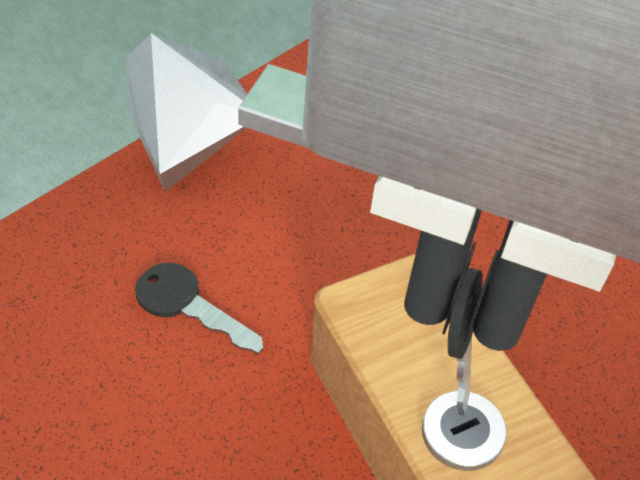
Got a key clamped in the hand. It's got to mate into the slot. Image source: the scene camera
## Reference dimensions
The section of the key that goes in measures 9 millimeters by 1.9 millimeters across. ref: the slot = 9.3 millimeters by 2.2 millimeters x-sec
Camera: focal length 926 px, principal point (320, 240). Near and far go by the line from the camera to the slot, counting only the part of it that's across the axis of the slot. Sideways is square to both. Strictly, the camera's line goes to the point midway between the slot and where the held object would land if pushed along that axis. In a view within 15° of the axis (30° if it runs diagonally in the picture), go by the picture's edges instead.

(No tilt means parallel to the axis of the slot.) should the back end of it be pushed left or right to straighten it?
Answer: right
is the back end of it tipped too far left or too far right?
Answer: left
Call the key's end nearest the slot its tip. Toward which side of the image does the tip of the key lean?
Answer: Right
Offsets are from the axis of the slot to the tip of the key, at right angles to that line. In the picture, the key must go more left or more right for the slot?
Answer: More right
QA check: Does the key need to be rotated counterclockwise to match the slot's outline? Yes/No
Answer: No
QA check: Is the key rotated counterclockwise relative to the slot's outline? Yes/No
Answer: Yes
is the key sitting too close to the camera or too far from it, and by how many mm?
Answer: too far from the camera, 2.8 mm
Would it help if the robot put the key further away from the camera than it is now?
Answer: No
